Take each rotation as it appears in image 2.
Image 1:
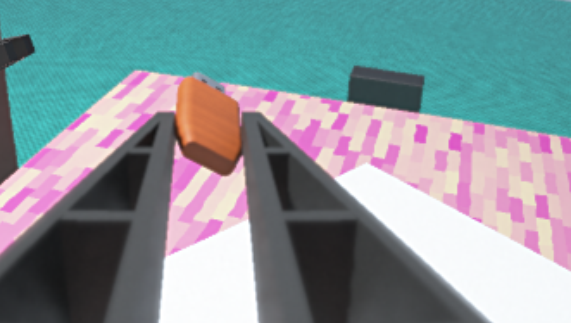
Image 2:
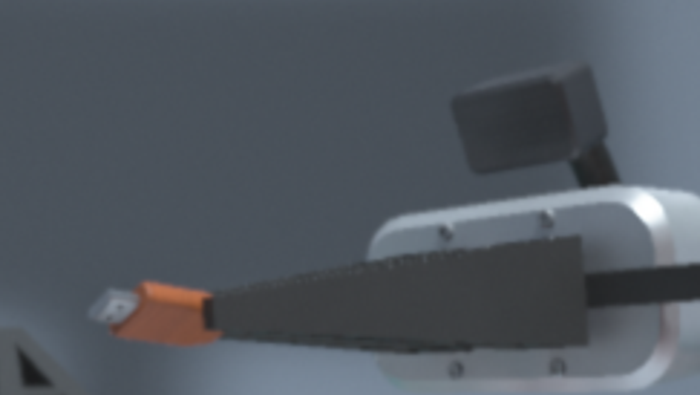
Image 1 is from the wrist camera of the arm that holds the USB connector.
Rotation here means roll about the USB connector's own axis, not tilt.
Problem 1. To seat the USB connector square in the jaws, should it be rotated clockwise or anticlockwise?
clockwise
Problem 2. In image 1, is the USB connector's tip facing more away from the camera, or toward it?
away
